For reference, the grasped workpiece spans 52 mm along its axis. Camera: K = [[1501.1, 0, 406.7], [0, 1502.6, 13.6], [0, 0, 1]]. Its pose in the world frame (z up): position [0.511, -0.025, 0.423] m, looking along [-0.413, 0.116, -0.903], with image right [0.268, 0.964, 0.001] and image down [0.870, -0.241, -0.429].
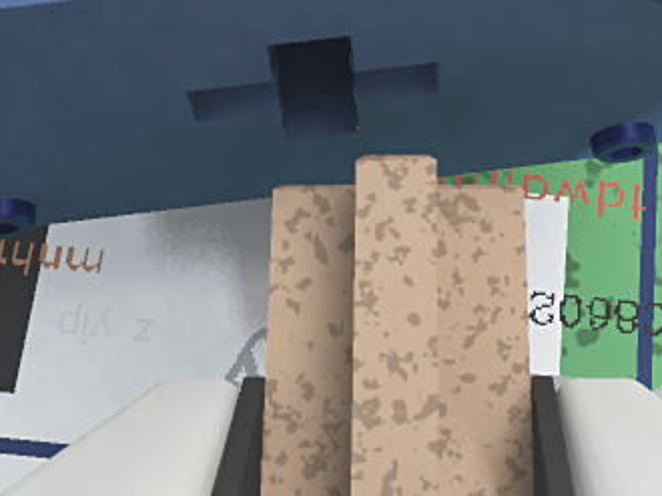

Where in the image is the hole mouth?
[316, 92]
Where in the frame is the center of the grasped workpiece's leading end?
[399, 194]
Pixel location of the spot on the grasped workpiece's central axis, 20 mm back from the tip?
[398, 460]
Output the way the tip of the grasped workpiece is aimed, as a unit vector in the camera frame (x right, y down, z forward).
[0.00, -0.91, 0.42]
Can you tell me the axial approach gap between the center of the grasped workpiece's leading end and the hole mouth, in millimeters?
8.0 mm
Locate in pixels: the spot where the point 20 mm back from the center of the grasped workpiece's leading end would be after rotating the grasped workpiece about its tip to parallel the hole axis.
[434, 457]
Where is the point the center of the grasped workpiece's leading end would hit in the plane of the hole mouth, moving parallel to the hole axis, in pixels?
[386, 99]
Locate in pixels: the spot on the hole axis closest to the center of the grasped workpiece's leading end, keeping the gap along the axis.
[326, 189]
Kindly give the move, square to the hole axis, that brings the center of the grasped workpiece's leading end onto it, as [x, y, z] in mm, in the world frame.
[-0.8, -5.4, 3.3]
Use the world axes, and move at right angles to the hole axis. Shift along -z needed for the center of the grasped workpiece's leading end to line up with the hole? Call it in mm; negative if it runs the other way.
-3.3
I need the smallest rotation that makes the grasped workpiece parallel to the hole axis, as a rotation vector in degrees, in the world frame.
[0, -1, 7]
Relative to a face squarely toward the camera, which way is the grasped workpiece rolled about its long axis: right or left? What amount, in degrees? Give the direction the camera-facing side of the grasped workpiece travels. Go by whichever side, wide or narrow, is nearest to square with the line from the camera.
left, 1°
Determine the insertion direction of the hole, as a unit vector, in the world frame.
[-0.99, 0.14, 0.00]
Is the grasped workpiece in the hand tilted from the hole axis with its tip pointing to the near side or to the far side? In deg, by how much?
0°
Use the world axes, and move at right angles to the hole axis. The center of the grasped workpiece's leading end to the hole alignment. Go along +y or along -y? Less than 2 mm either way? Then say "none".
-y
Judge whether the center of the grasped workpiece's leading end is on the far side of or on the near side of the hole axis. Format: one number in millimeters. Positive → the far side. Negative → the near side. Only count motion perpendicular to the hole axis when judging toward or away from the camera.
3.3
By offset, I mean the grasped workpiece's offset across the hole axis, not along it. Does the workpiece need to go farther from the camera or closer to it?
Closer to the camera, by 3.3 mm.
